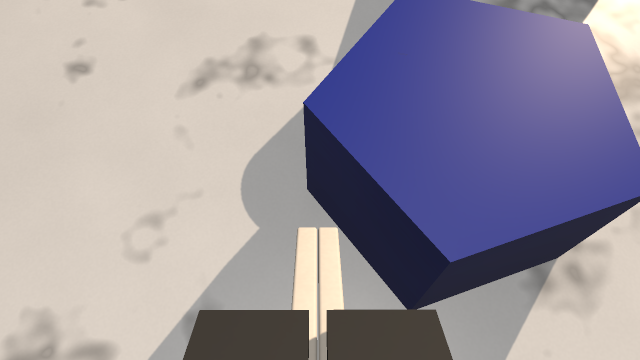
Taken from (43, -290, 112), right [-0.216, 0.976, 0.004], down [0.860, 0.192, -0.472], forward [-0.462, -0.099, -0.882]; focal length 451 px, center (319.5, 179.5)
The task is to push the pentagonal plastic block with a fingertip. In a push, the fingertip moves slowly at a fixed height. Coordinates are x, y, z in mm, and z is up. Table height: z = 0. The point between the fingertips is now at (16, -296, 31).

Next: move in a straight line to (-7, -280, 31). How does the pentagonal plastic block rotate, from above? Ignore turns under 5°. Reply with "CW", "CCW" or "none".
none
